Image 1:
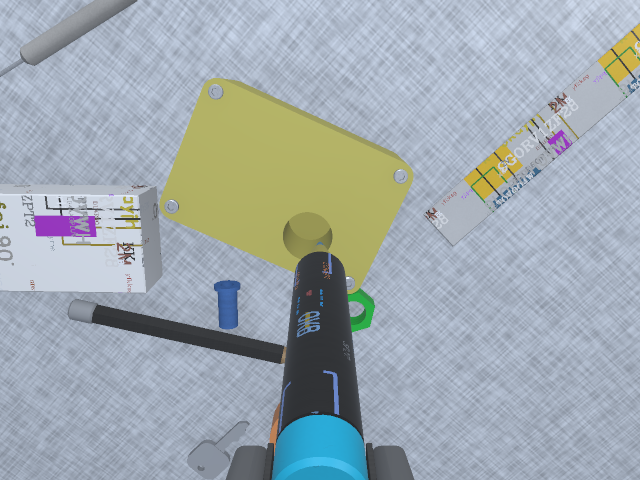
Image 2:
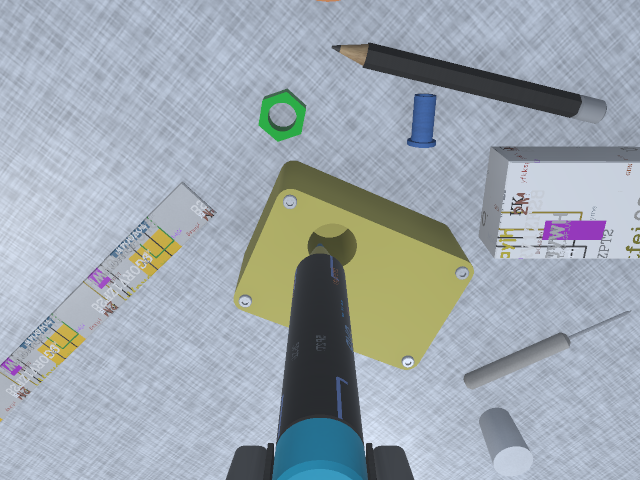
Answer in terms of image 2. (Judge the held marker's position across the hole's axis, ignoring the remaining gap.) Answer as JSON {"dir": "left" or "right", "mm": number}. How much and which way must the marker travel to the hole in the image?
{"dir": "right", "mm": 5.0}
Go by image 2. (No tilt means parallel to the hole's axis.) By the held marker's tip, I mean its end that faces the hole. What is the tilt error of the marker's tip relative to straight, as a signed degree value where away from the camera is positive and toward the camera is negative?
+4°
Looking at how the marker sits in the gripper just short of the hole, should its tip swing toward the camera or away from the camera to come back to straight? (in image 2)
Its tip should swing 4° toward the camera.
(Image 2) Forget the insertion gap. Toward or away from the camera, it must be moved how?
Away from the camera
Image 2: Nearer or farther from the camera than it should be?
nearer
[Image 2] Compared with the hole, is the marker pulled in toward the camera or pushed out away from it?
Pulled in
